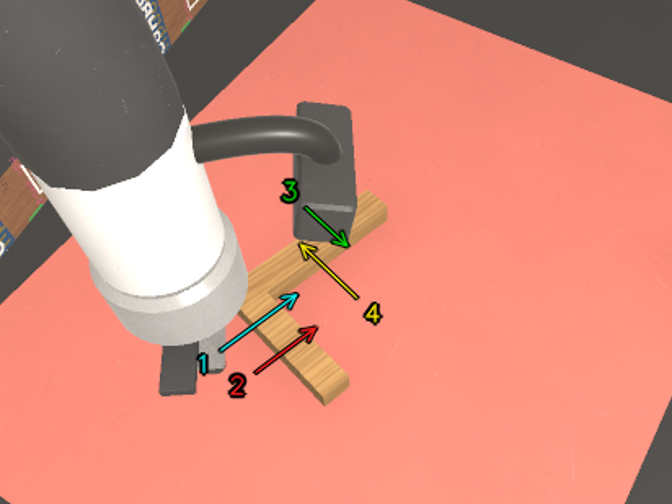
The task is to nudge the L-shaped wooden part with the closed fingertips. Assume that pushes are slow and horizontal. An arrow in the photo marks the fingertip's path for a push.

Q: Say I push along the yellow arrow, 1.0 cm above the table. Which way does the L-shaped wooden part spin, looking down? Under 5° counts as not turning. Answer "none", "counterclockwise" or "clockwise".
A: counterclockwise
